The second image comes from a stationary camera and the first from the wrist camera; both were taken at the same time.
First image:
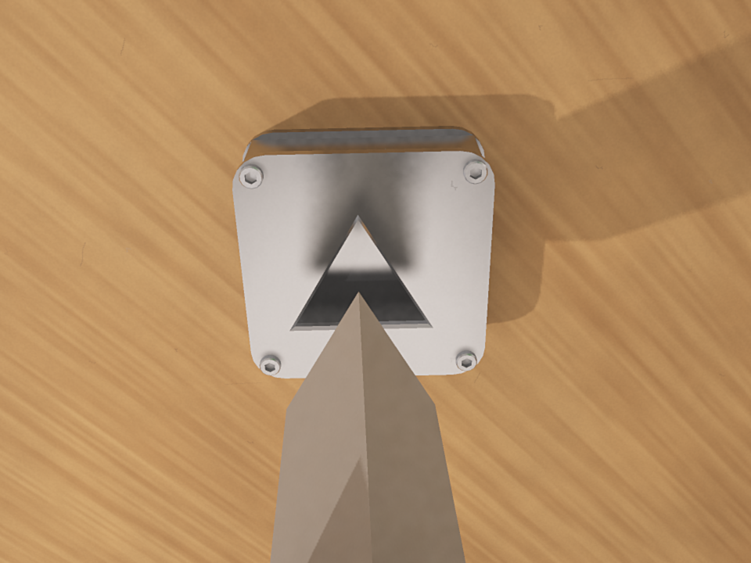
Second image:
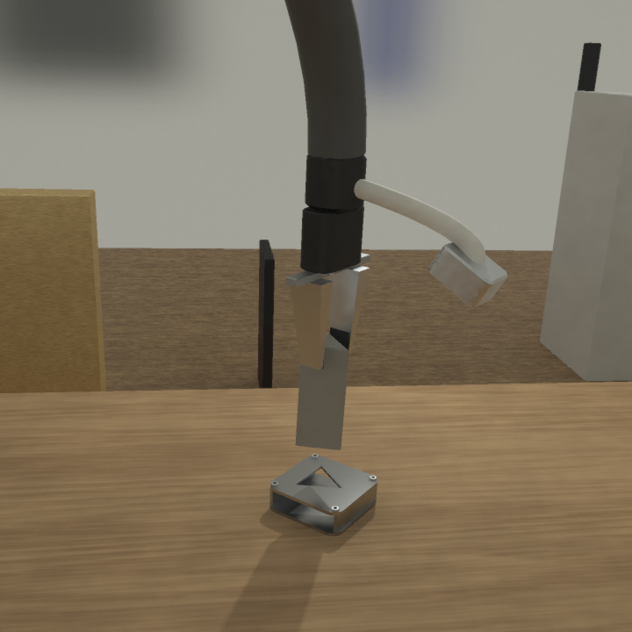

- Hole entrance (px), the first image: (360,293)
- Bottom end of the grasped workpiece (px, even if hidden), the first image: (360,367)
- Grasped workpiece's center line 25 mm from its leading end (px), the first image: (362,428)
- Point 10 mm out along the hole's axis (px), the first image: (360,311)
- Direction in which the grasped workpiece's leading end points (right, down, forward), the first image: [-0.04, -0.44, 0.90]
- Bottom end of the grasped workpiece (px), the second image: (319,442)
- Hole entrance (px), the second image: (319,478)
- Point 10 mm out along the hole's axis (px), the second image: (319,468)
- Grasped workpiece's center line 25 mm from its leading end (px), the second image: (321,415)
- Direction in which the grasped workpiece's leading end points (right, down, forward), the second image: [-0.06, 0.93, 0.37]
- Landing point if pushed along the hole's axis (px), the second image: (317,478)
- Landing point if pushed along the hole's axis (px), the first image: (360,298)
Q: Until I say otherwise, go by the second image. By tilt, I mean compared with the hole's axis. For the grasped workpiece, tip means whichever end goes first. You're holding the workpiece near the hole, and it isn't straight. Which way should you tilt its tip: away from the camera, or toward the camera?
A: toward
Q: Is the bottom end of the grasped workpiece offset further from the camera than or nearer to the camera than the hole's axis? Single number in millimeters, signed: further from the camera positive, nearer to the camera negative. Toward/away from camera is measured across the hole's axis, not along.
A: 0.9
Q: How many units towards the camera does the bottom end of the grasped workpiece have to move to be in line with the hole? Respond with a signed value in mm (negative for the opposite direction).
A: 0.9
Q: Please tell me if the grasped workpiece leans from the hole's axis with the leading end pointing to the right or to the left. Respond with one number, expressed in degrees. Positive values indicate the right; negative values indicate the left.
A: -1
